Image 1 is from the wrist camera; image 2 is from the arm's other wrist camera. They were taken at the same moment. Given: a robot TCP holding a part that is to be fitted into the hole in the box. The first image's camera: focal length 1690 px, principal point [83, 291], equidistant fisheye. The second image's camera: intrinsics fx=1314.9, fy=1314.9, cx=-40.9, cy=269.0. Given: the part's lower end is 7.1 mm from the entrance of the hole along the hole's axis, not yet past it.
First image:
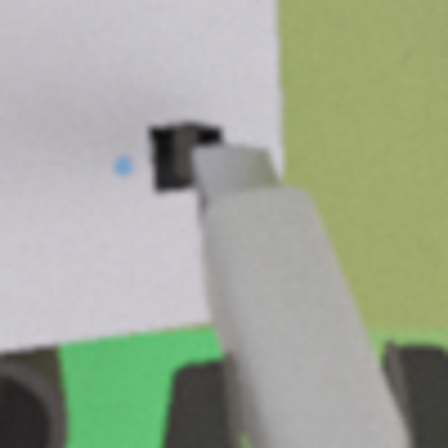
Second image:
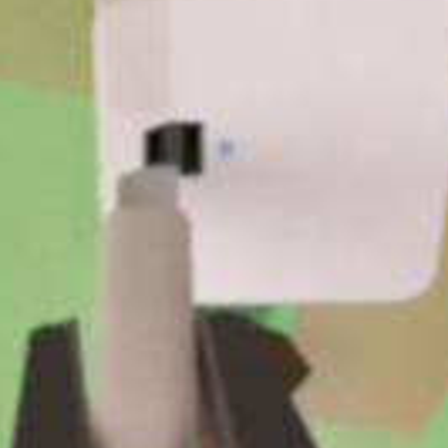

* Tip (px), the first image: [231, 177]
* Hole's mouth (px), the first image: [188, 156]
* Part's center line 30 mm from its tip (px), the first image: [301, 377]
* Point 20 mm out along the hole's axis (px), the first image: [220, 276]
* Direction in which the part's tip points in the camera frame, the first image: [-0.12, -0.60, 0.79]
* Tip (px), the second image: [147, 193]
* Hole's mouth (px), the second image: [172, 149]
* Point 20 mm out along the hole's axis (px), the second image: [178, 244]
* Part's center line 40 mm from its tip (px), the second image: [143, 422]
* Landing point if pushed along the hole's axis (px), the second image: [146, 161]
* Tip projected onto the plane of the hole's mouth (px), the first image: [219, 138]

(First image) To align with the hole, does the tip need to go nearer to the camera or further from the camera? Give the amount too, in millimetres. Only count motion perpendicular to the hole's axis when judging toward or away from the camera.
Further, 1.1 mm

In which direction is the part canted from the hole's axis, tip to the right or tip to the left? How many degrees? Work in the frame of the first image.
Left, 1°
